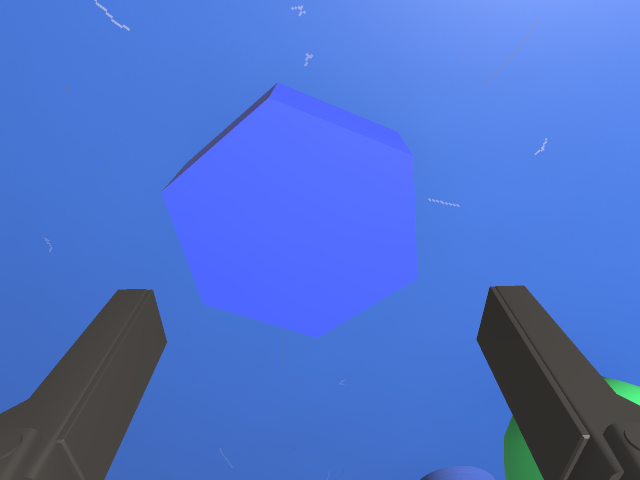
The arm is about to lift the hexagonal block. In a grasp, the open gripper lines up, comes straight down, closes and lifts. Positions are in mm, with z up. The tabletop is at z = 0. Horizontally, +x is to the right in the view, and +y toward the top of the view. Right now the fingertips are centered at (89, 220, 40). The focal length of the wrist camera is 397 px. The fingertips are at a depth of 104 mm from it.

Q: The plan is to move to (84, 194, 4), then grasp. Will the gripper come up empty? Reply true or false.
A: true

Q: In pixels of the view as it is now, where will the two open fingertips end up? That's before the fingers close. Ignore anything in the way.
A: (197, 306) and (422, 304)
